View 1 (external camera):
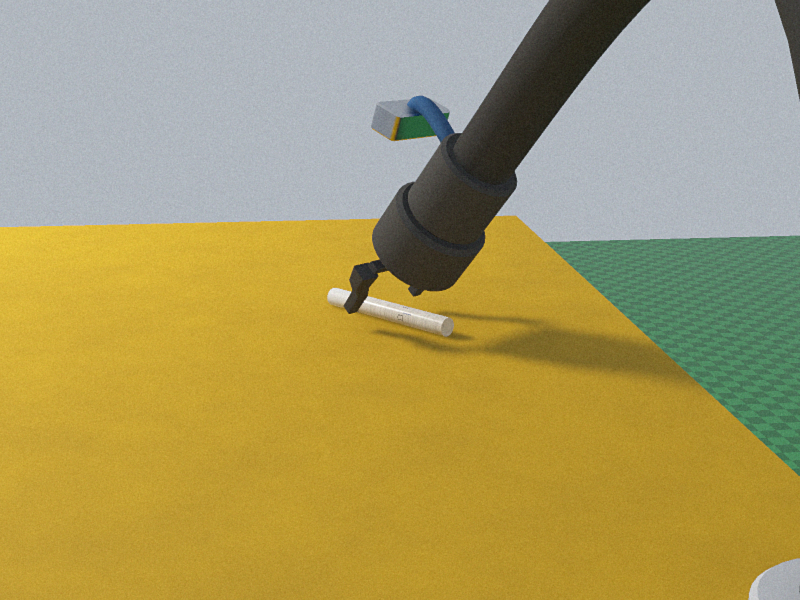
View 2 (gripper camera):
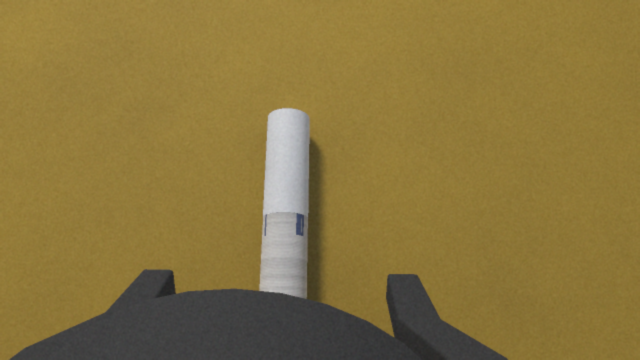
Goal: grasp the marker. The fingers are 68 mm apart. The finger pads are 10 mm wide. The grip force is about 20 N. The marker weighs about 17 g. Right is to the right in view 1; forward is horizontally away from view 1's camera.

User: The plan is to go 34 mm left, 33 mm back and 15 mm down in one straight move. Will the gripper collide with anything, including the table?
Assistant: Yes.
